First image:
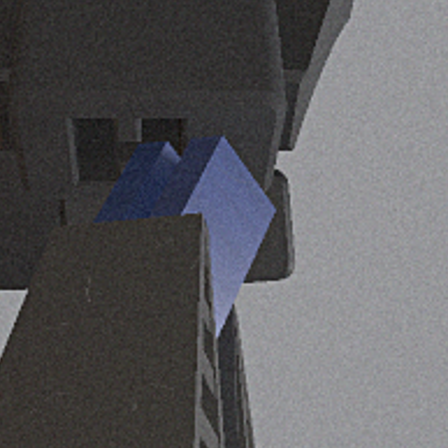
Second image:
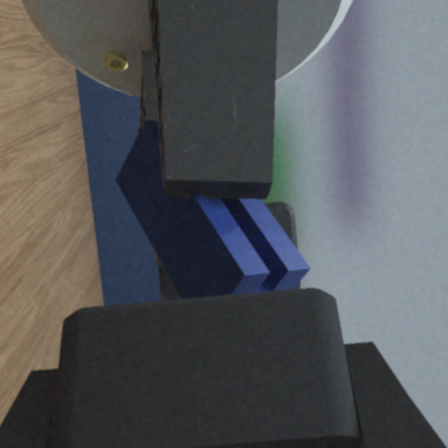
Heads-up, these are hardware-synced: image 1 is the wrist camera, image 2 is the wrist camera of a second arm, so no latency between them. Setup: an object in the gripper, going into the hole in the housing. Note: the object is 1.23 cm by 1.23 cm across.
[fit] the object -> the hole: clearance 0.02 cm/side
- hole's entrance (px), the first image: [128, 154]
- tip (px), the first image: [207, 176]
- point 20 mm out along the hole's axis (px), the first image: [125, 304]
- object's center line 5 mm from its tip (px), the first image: [189, 210]
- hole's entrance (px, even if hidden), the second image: [188, 333]
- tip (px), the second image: [256, 301]
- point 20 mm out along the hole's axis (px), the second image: [185, 207]
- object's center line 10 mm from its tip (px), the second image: [222, 247]
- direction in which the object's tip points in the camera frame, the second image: [0.48, 0.71, -0.51]
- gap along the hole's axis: 5.2 mm
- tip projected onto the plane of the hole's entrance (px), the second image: [260, 336]
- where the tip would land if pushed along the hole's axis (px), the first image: [205, 140]
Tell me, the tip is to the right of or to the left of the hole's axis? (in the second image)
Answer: right
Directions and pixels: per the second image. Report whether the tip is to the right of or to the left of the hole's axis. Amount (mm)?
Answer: 9.3 mm right
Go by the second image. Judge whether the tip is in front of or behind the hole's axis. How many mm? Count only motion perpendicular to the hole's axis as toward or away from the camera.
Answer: 2.4 mm behind
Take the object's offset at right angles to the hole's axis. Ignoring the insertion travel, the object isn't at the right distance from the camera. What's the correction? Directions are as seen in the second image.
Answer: Bring it closer to the camera.
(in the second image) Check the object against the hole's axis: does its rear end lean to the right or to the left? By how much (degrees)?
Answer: 25 deg left
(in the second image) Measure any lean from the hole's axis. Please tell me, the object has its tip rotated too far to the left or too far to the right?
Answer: Too far to the right.
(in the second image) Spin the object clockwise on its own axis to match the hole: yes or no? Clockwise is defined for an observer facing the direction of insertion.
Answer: yes
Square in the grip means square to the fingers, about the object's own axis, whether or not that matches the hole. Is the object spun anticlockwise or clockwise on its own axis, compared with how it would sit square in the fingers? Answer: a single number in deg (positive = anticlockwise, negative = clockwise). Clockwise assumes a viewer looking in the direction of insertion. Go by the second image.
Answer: 25
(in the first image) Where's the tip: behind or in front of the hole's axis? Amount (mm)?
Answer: 2.7 mm in front
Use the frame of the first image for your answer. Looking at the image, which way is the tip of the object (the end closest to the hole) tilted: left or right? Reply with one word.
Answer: right
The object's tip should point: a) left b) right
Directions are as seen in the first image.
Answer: a
